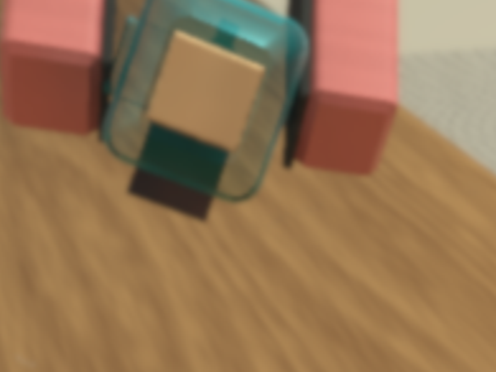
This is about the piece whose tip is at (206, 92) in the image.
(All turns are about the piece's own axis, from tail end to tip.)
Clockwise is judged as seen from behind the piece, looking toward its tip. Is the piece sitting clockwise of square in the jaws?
no
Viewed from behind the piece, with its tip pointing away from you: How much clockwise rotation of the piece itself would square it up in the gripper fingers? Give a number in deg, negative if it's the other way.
14
